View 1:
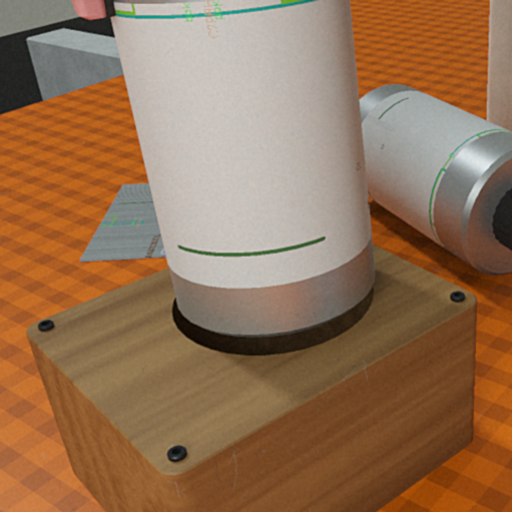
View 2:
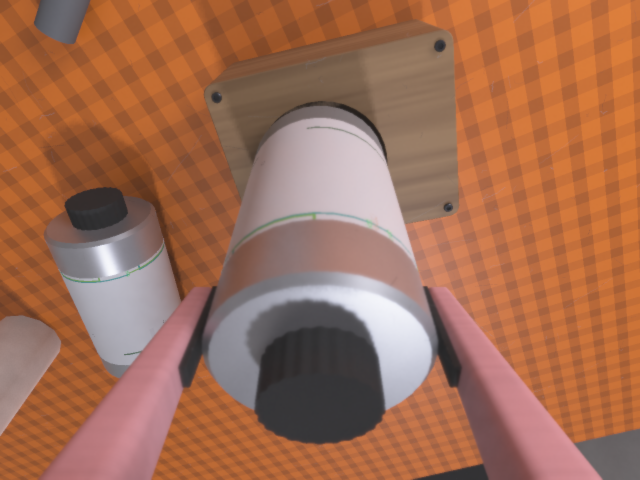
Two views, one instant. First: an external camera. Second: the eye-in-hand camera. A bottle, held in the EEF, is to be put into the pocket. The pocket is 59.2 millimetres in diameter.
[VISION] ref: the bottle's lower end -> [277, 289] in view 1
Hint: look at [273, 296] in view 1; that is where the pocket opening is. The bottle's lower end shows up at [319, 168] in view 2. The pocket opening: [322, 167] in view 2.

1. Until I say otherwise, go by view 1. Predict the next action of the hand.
Tilt the bottle's rear end 4° closer to the camera, pivoting on its leading end. Move the bottle 1 mm left. Then slide it straight in.
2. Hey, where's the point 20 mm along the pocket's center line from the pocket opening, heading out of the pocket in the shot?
[265, 236]
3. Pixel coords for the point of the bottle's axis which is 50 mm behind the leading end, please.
[251, 122]
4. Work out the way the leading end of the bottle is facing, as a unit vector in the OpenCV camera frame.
[0.08, 0.87, 0.48]
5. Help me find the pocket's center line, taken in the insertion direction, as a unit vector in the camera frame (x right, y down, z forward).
[0.04, 0.84, 0.54]
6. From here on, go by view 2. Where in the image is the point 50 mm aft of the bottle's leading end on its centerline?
[319, 232]
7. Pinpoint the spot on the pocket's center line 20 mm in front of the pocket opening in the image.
[323, 185]
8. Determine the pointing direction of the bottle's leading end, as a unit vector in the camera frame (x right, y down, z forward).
[0.00, -0.60, 0.80]
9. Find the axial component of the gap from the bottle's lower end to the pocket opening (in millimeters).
2 mm
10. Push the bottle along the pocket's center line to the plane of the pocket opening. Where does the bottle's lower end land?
[319, 166]
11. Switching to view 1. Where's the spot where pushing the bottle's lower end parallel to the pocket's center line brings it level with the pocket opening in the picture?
[278, 295]
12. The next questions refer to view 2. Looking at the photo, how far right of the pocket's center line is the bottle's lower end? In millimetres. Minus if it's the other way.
-1
